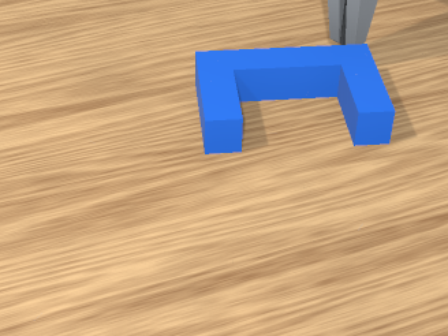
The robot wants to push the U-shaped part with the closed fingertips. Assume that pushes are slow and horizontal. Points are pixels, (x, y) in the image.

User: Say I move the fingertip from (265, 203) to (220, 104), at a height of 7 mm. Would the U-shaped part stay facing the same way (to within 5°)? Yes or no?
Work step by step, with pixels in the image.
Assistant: In the image, it goes mostly up.
The center of mass is at (287, 88). Projected to the push's height, it's at (287, 94).
The push's line passes left of the center of mass.
Pushing up, left of the center of mass, turns it clockwise.
Answer: No
